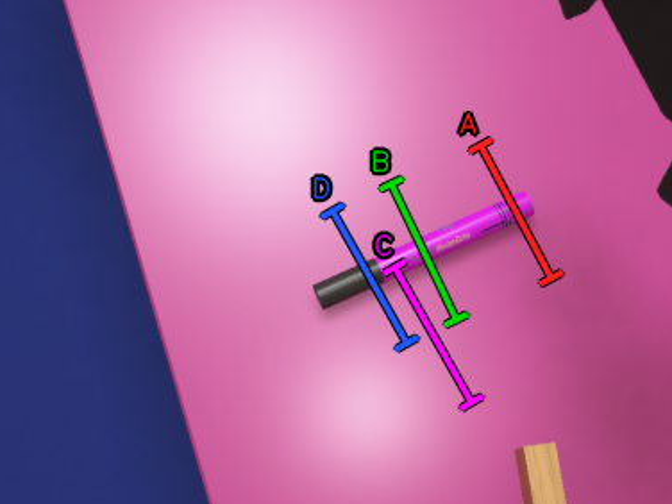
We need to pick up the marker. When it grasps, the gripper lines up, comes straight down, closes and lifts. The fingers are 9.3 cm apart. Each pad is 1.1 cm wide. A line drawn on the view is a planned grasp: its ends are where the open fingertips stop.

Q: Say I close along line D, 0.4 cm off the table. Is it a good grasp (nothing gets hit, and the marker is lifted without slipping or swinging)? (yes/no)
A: yes
